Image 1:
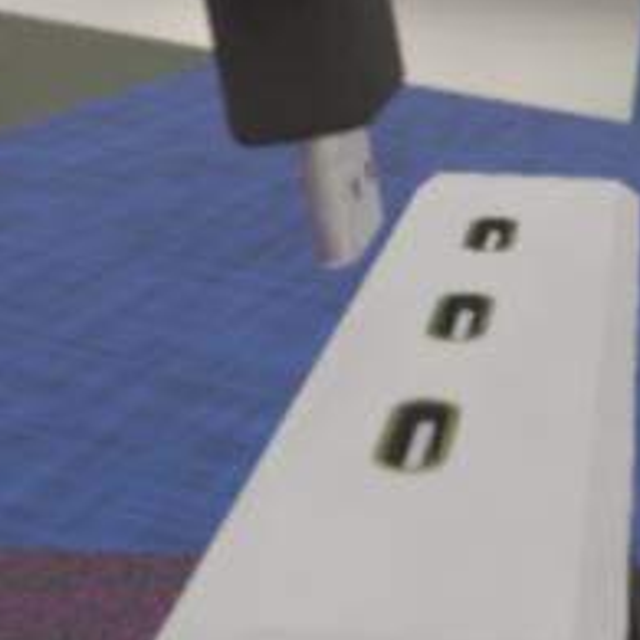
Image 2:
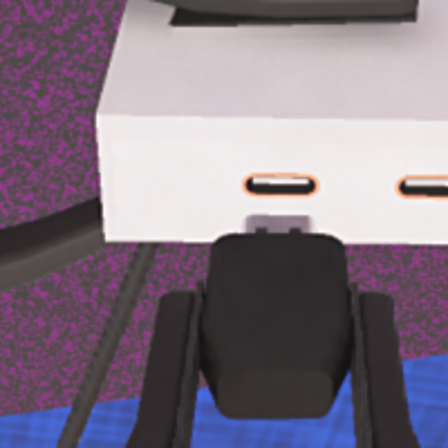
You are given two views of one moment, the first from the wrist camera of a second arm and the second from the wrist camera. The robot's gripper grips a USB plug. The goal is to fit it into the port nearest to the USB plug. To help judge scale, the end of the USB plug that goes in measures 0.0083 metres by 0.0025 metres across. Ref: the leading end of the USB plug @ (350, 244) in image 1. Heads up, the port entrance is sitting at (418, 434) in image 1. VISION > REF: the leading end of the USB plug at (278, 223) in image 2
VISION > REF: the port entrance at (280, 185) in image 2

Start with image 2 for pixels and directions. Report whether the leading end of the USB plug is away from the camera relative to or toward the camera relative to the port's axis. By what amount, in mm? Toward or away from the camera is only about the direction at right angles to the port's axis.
Toward, 3.7 mm

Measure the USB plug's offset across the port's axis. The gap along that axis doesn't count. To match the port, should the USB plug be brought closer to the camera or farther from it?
Farther
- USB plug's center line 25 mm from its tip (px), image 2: (275, 380)
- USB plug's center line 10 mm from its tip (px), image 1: (314, 57)

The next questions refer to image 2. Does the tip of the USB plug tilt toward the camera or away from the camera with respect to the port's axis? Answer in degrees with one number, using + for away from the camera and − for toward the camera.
11.0
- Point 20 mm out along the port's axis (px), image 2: (276, 316)
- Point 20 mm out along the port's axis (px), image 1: (422, 62)
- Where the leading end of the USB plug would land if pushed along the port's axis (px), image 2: (280, 161)
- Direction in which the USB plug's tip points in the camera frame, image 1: [0.17, 0.98, 0.13]

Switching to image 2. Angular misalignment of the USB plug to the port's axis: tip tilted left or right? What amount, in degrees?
Left, 0.2°
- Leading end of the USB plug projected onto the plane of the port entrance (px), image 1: (350, 430)
